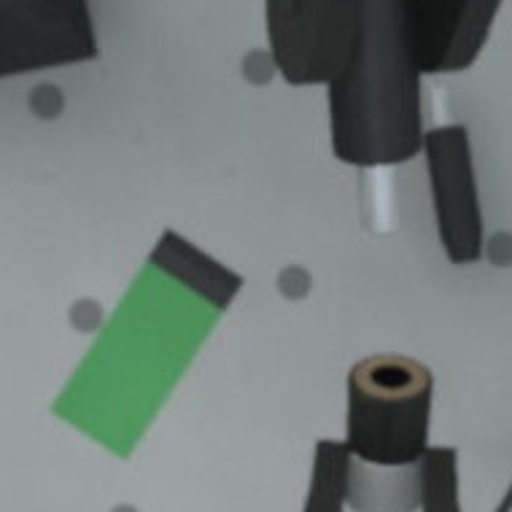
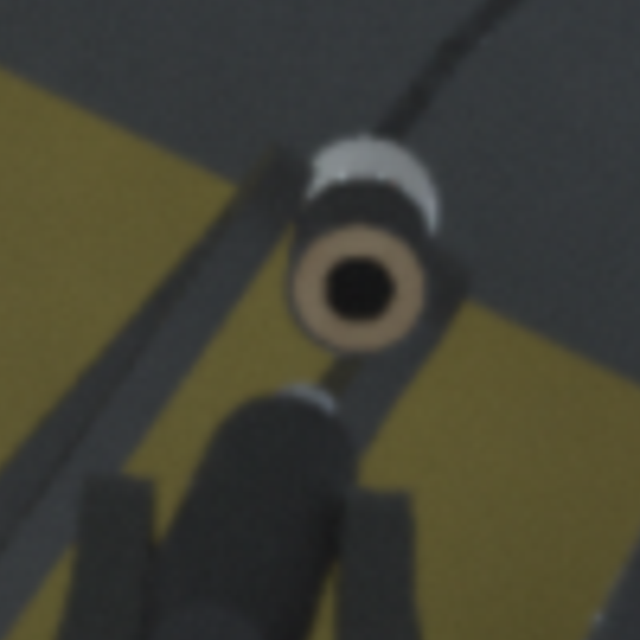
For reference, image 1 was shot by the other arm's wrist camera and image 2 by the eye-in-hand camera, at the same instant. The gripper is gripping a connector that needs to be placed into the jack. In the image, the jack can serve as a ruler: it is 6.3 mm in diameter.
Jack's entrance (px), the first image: [390, 376]
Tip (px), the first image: [381, 228]
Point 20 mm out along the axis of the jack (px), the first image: [398, 256]
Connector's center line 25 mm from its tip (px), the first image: [370, 30]
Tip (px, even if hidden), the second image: [303, 415]
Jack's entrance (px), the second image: [358, 289]
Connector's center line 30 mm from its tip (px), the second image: [242, 570]
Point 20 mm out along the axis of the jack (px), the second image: [351, 376]
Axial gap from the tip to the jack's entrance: 25 mm
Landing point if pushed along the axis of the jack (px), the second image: [317, 301]
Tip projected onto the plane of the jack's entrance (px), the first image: [374, 387]
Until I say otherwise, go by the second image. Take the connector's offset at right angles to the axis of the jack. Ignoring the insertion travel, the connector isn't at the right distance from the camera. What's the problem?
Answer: It's too far from the camera.
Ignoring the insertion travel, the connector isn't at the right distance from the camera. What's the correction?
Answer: Bring it closer to the camera.
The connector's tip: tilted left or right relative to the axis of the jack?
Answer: Right
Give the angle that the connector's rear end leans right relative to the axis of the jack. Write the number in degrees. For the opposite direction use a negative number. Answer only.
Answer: -5
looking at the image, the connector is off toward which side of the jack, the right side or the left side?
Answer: the left side
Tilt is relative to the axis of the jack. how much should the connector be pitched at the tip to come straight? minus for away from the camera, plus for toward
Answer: +2°
